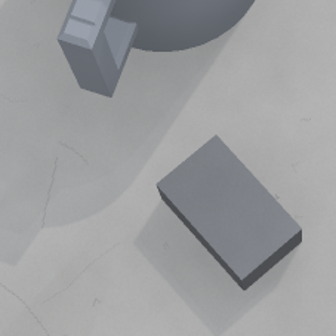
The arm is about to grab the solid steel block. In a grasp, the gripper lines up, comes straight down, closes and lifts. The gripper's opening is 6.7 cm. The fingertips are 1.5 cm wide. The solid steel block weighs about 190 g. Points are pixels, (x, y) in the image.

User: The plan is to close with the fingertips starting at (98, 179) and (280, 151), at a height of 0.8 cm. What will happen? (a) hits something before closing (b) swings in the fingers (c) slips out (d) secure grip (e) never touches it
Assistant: c
